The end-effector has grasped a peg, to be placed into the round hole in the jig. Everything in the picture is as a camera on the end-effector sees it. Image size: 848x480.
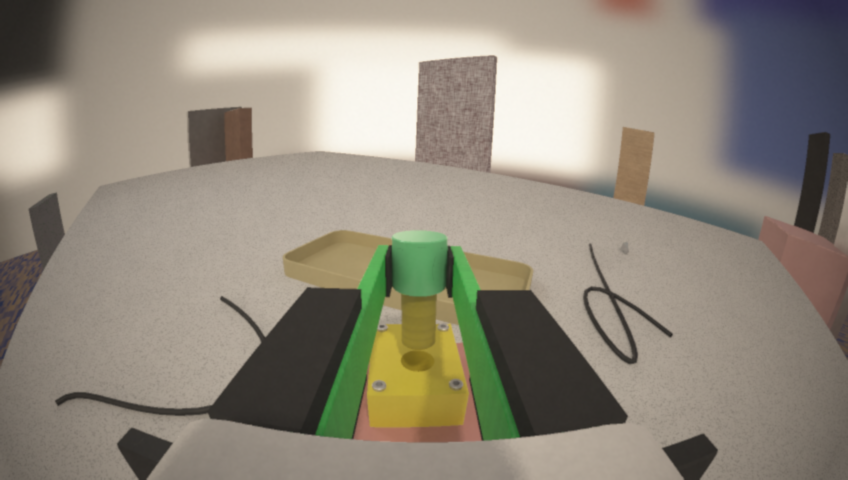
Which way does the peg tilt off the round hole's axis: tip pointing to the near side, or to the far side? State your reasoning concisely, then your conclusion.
Tip at [418, 342]
50 mm back along its center line: [419, 245]
If it were straight, that would be at [422, 249]
The difference has a component of 4.4 px to the far side
At about 0.8 px/mm, that's 4.4 / 0.8 = 5.5 mm
Its top leans asin(5.5 / 50) = 6° that way, so its tip points to the near side
Final answer: near side
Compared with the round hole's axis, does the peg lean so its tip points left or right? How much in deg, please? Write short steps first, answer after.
Tip at [418, 342]
50 mm back along its center line: [419, 245]
If it were straight, that would be at [422, 249]
The difference has a component of 3.2 px left
At about 2.25 px/mm, that's 3.2 / 2.25 = 1.4 mm
Its top leans asin(1.4 / 50) = 2° that way, so its tip points right
Final answer: 2° right
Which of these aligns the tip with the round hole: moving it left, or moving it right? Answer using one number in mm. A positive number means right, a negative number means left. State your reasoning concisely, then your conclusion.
Tip at [418, 342], round hole at [417, 360]
Gap along the axis ≈ 12.1 mm
Pushed straight in, it lands at [417, 360]
Its miss has a component of 0.0 px right
Scale that way ≈ 1.92 px/mm
Offset = 0.0 / 1.92 = 0.0 mm
Final answer: 0.0
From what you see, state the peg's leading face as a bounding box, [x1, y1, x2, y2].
[403, 334, 433, 349]
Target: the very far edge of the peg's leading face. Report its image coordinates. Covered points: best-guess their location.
[418, 334]
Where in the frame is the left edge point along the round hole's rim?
[400, 359]
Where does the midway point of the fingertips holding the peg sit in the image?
[419, 264]
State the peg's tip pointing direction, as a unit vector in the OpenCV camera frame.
[-0.01, 0.97, 0.25]
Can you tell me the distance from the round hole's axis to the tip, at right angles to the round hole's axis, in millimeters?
0.2
